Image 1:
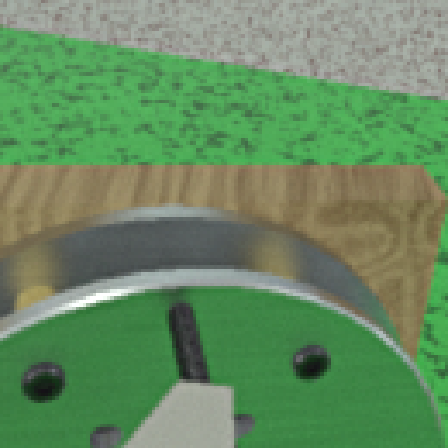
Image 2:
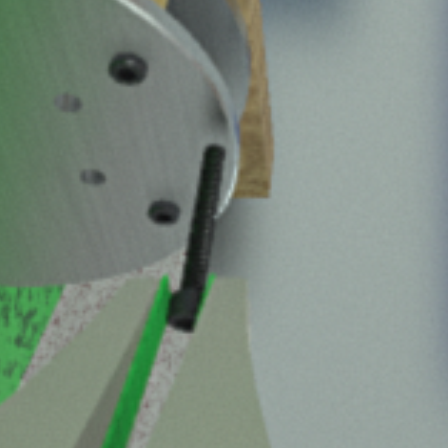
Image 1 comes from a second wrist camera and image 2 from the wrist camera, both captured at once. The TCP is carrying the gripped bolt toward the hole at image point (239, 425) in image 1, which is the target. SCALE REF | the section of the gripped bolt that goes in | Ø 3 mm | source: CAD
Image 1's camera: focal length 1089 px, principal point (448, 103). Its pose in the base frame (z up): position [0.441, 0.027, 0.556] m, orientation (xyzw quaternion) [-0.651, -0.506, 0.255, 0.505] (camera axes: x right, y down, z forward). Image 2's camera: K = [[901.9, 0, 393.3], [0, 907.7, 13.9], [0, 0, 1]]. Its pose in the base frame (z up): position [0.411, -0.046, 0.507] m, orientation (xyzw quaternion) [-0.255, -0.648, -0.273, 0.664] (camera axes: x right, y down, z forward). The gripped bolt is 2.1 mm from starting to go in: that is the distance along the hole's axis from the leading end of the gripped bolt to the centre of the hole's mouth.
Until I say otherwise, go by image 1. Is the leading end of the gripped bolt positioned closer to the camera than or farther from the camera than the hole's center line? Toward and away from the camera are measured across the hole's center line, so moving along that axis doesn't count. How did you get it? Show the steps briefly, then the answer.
Image 1: tip at (180, 312), hole at (239, 425)
Image 2: tip at (215, 150), hole at (92, 177)
Let g be the gap along the axis, d the offset away from image 1's camera, and s the offset to the right in image 1
s ≈ -2.9 mm
In image 1 it looks -13.5 mm out along the axis: 0.66 g + 0.75 d + 0.01 s = -13.5
In image 2 it looks 13.8 mm across the axis (right is positive): -0.79 d + 0.62 s = 13.8
Solving: g = 2.0 mm, d = -19.7 mm
Answer: Closer
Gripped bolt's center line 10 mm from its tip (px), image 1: (192, 367)
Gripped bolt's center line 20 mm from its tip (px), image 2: (191, 289)
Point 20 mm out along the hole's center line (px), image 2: (55, 313)
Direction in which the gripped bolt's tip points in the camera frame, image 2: [-0.01, -0.68, 0.74]
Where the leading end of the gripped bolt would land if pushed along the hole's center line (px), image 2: (217, 137)
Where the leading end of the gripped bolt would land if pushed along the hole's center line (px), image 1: (177, 301)
